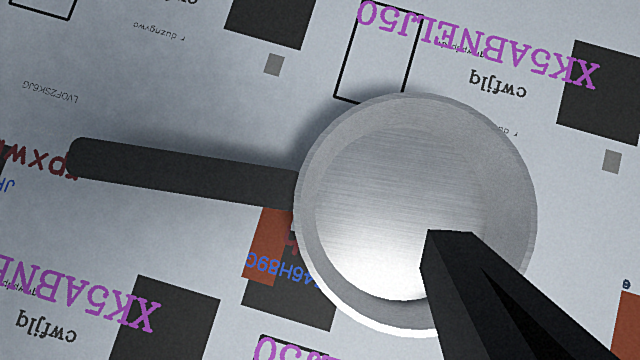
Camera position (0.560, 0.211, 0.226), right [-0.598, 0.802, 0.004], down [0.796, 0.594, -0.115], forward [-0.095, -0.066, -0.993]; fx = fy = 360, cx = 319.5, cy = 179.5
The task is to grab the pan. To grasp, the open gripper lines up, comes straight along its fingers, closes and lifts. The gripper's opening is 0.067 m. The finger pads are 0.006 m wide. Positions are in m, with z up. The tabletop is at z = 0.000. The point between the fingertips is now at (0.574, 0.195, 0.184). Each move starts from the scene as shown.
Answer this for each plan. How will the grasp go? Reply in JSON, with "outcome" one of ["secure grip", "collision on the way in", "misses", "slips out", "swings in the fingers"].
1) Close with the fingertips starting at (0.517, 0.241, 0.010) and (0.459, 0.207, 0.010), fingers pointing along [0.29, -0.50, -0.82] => {"outcome": "swings in the fingers"}
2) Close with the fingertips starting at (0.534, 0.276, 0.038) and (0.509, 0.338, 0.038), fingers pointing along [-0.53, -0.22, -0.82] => {"outcome": "slips out"}
